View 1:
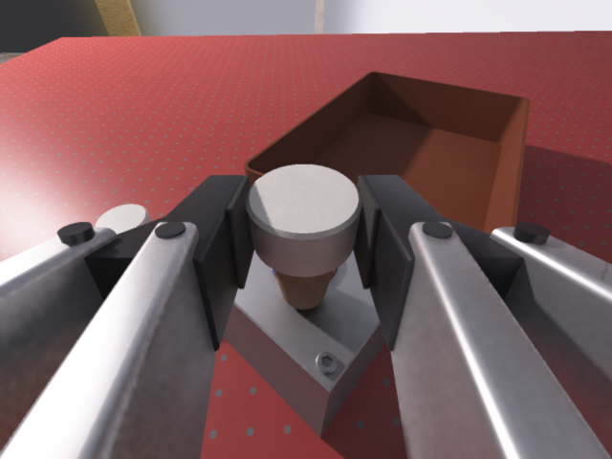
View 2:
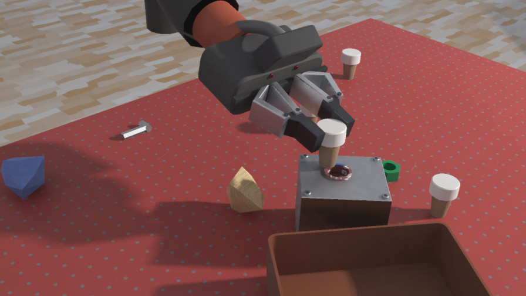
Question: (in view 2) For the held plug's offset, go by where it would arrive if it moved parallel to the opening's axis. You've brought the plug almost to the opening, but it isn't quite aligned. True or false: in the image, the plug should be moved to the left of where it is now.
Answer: False
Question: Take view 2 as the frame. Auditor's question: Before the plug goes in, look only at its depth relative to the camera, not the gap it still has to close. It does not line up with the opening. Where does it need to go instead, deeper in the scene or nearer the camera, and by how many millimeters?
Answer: Nearer the camera, 10 mm
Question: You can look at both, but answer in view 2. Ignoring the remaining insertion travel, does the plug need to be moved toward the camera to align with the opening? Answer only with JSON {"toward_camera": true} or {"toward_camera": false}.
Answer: {"toward_camera": true}
